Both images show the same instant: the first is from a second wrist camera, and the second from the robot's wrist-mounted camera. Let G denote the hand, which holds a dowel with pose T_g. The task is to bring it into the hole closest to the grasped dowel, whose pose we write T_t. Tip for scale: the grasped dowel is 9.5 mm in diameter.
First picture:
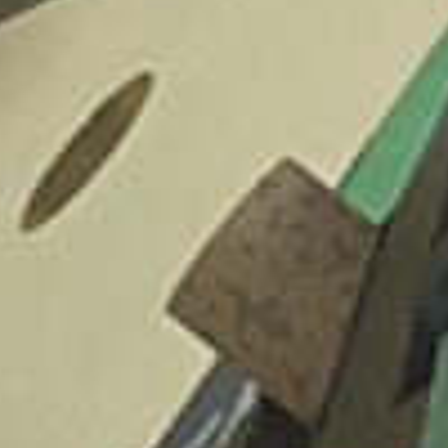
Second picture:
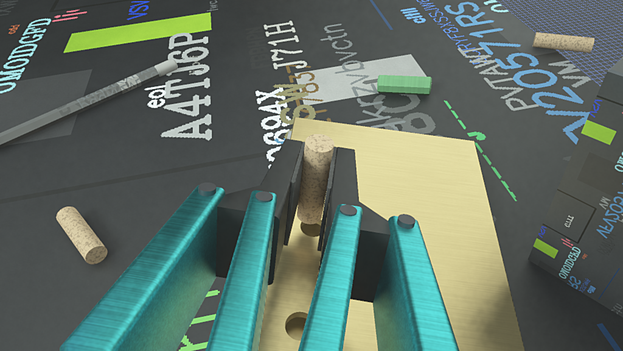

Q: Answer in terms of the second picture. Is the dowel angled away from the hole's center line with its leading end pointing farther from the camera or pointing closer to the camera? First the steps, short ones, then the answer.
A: Leading end at x=309, y=214
30 mm back along its center line: x=318, y=153
If it were straight, that would be at x=317, y=155
The difference has a component of 2.5 px farther from the camera
At about 2.02 px/mm, that's 2.5 / 2.02 = 1.2 mm
Its tail end leans asin(1.2 / 30) = 2° that way, so its leading end points closer to the camera
Answer: closer
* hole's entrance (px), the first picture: x=87, y=152
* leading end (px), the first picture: x=228, y=234
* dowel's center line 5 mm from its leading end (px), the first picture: x=310, y=299
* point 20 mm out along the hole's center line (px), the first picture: x=407, y=413
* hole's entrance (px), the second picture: x=313, y=226
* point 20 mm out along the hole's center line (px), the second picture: x=318, y=191
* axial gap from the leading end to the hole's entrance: 8.1 mm
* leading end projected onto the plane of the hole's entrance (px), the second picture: x=307, y=228
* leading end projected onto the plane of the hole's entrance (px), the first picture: x=96, y=127
